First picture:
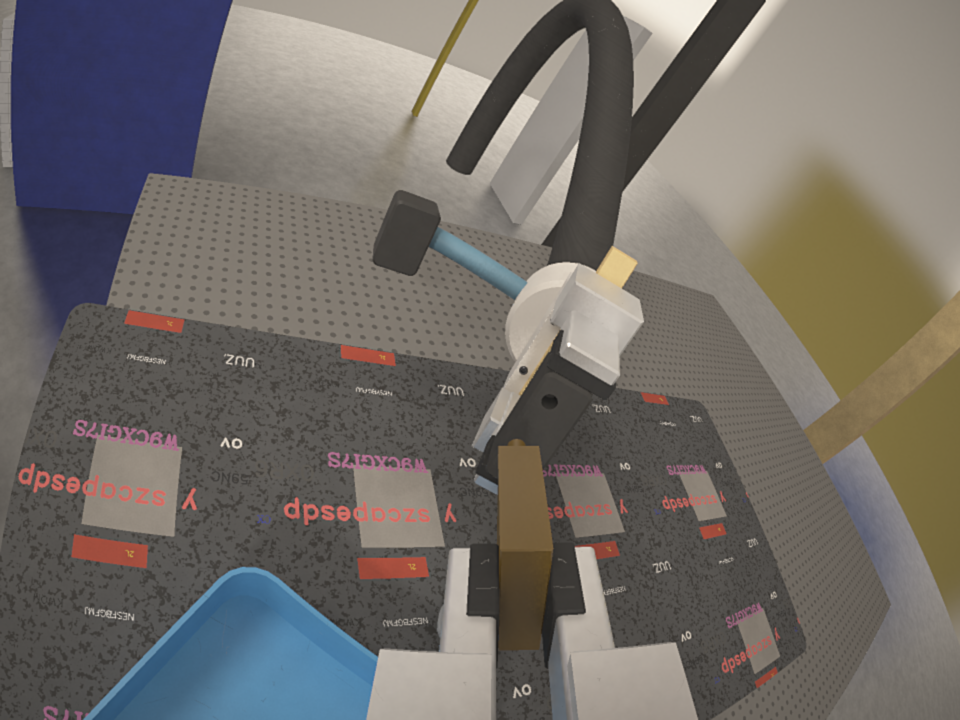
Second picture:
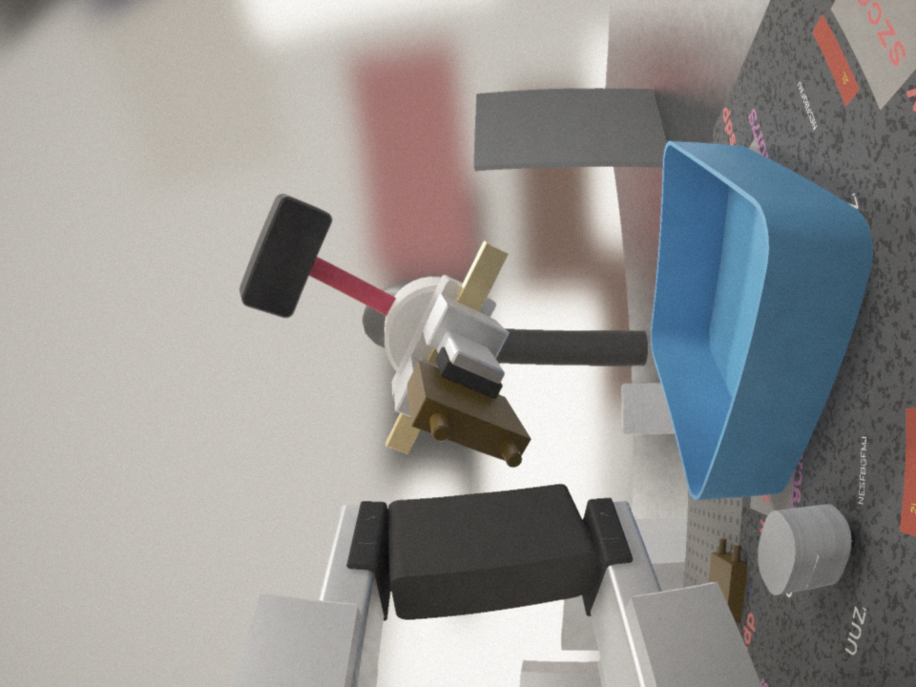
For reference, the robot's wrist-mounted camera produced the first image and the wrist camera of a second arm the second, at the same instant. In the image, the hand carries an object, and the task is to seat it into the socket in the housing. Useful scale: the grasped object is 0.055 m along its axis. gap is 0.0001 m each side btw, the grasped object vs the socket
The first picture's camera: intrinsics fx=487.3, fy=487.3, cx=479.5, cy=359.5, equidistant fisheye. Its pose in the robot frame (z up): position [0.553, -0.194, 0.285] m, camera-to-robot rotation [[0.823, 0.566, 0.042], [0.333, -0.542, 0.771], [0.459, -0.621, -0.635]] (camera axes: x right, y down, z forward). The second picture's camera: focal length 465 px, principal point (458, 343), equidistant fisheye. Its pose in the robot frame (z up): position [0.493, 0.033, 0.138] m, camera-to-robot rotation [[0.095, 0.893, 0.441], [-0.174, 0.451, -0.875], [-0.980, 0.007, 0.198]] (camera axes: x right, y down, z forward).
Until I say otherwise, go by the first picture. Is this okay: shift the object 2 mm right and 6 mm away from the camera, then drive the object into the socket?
No. That move goes the wrong way. Swing the object's back end 9 degrees left and 3 degrees towards the camera, pivoting on its leading end. Twist it 28 degrees clockwise, as seen from its back end. Move the object 2 mm right and 6 mm towards the camera. Then push it straight in.
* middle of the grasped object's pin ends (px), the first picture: (515, 479)
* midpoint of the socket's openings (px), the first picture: (530, 430)
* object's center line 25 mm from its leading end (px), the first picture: (518, 530)
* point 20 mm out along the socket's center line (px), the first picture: (525, 456)
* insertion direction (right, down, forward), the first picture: [0.18, -0.33, 0.93]
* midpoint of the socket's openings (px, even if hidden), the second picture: (474, 507)
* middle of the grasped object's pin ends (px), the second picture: (479, 448)
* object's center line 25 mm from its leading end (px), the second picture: (467, 417)
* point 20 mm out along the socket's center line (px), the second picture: (464, 463)
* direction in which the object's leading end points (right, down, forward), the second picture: [0.14, 0.27, -0.95]
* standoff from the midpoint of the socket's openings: 27 mm
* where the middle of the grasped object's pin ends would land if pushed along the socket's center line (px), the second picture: (495, 505)
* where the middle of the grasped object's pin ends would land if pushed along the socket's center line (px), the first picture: (522, 442)
